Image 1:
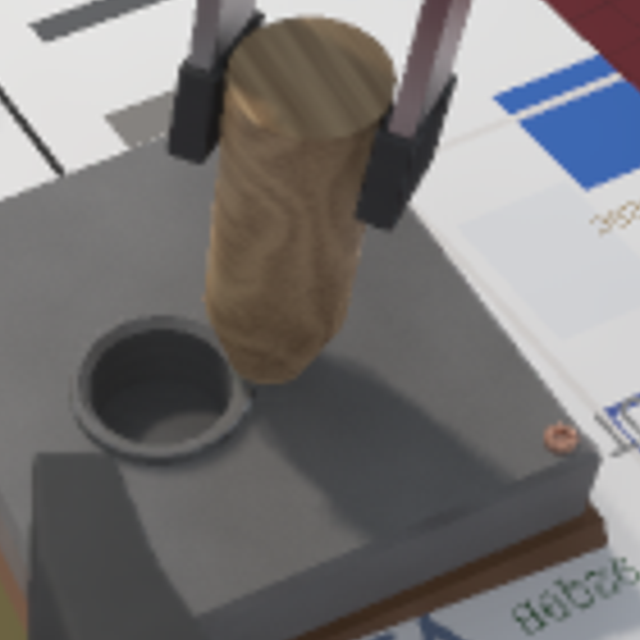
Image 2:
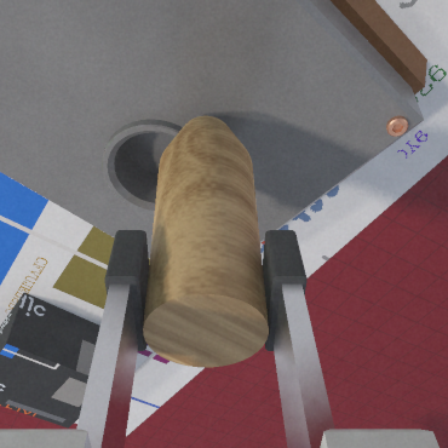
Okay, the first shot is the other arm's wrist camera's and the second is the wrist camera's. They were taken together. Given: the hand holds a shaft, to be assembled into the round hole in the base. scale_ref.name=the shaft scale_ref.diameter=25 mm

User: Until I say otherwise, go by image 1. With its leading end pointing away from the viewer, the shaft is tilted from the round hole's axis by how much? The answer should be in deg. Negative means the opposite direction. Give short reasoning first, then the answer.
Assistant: Leading end at [267, 351]
50 mm back along its center line: [298, 161]
If it were straight, that would be at [280, 155]
The difference has a component of 5.6 px toward the viewer
At about 4.71 px/mm, that's 5.6 / 4.71 = 1.2 mm
Its rear end leans asin(1.2 / 50) = 1° that way, so its leading end points away from the viewer
Answer: 1
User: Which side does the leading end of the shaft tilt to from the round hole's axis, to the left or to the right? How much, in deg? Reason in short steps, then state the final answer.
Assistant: Leading end at [267, 351]
50 mm back along its center line: [298, 161]
If it were straight, that would be at [280, 155]
The difference has a component of 18.1 px to the right
At about 6.43 px/mm, that's 18.1 / 6.43 = 2.8 mm
Its rear end leans asin(2.8 / 50) = 3° that way, so its leading end points to the left
Answer: Left, 3°
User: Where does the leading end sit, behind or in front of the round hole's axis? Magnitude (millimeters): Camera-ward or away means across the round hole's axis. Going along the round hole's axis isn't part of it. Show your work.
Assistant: Image 1: leading end at [267, 351], round hole at [160, 380]
Image 2: leading end at [205, 139], round hole at [156, 173]
Let g be the gap along the axis, d the offset away from image 1's camera, and s the offset to the right in image 1
s ≈ 19.3 mm
In image 1 it looks 4.5 mm out along the axis: 0.6 g + 0.8 d - 0.04 s = 4.5
In image 2 it looks -12.6 mm out along the axis: 0.61 g - 0.63 d - 0.47 s = -12.6
Solving: g = 0.6 mm, d = 6.2 mm
Answer: Behind, 6.2 mm
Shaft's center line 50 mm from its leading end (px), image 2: [205, 267]
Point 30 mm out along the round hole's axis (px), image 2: [142, 242]
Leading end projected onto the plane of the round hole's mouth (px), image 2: [205, 138]
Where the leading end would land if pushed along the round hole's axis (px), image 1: [267, 353]
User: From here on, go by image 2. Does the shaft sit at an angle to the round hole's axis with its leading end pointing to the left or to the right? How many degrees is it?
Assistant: Left, 3°
